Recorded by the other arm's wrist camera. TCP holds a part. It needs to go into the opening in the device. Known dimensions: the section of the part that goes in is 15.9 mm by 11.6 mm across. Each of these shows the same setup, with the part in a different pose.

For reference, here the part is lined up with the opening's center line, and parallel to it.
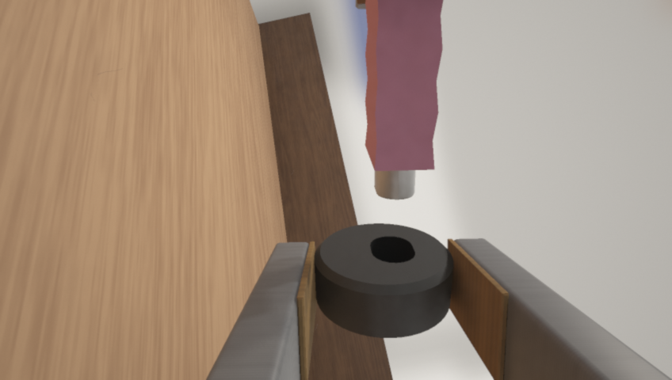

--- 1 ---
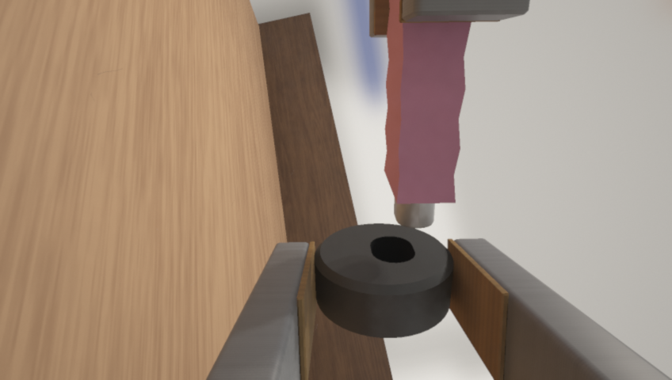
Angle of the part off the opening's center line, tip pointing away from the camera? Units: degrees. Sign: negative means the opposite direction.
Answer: 0.0
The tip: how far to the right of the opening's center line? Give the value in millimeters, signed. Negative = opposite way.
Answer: +6
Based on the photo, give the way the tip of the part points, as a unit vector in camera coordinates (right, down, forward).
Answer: [0.02, 0.95, 0.31]
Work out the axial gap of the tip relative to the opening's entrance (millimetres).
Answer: 11 mm

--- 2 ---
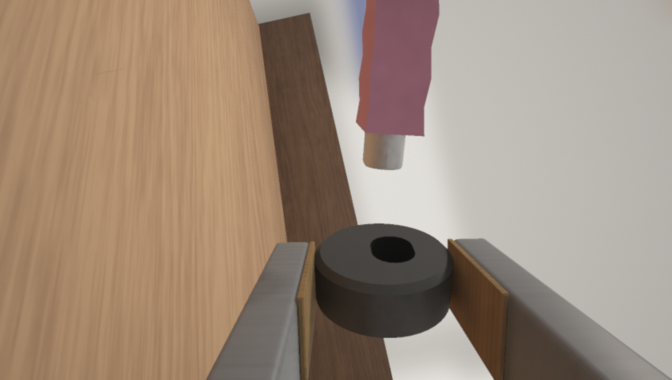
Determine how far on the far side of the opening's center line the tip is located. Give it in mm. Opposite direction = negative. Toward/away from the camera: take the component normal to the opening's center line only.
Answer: +2
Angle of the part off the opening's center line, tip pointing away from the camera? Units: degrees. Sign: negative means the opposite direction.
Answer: -4.1
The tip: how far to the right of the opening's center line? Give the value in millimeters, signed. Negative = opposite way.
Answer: -4
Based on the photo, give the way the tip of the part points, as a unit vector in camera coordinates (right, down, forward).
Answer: [-0.06, 0.96, 0.26]
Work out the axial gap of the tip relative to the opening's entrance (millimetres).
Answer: 27 mm

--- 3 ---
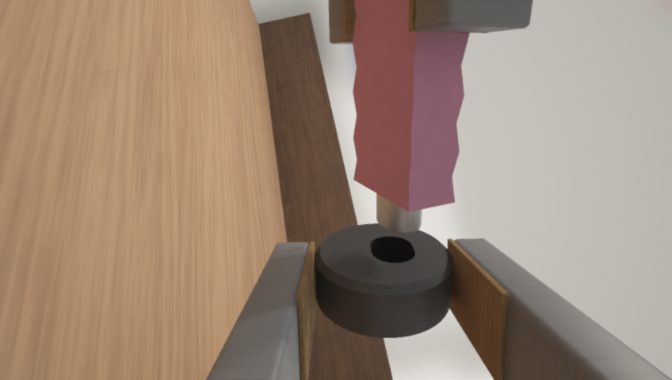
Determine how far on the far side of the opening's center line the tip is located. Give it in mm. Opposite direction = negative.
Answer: +1
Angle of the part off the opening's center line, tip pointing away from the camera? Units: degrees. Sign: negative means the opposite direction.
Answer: 0.0
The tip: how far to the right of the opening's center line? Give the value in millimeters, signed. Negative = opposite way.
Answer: +2
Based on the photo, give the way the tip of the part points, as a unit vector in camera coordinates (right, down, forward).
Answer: [0.02, 0.95, 0.31]
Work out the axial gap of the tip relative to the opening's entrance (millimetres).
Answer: 9 mm

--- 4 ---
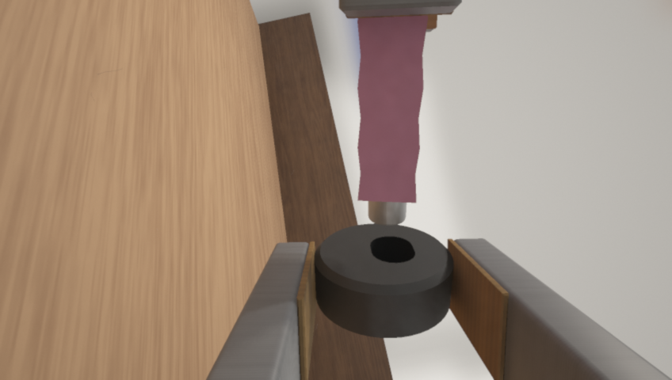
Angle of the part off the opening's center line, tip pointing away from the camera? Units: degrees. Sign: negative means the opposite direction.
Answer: +2.0
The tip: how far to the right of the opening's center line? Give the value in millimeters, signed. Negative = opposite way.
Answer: -2
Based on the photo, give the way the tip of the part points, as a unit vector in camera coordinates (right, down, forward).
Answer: [0.02, 0.94, 0.35]
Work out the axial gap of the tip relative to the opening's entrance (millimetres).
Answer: 12 mm

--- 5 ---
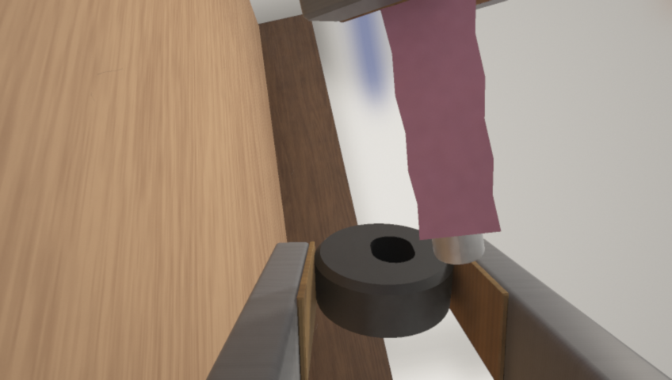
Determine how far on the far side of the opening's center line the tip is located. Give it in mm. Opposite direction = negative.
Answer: -22
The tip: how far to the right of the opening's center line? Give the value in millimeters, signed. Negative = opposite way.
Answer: +18
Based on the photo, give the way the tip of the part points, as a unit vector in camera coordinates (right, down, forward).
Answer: [0.21, 0.94, 0.27]
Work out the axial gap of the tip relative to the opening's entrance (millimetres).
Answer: 13 mm

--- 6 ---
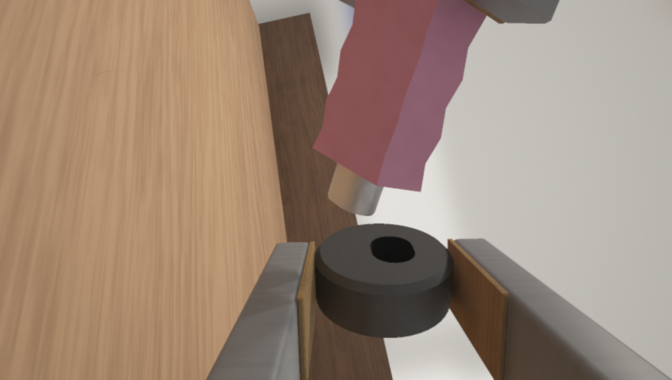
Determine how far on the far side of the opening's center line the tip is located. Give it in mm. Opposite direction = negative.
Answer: -10
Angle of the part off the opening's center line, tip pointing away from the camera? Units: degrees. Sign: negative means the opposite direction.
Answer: -5.9
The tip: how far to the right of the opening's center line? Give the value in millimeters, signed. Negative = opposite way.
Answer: -13
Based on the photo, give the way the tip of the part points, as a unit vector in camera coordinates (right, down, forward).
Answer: [-0.29, 0.93, 0.24]
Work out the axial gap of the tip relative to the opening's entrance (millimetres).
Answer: 19 mm

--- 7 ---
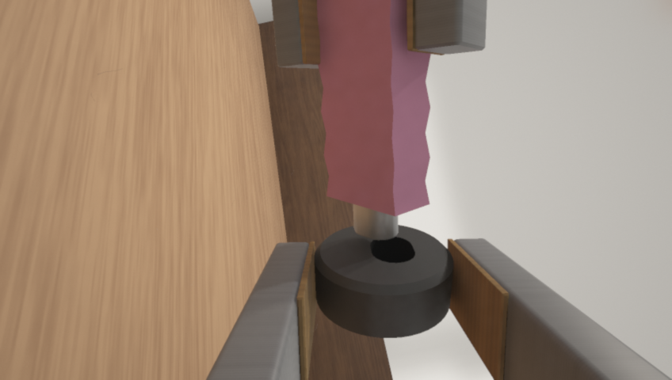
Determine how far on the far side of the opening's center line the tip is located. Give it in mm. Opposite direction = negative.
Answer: +4
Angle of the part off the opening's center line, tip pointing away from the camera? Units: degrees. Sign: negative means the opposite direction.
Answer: -3.9
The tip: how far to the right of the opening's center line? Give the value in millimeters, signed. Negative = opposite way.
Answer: -5
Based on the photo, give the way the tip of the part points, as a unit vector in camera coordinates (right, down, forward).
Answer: [0.06, 0.97, 0.24]
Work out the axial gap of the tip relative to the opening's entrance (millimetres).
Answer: 4 mm
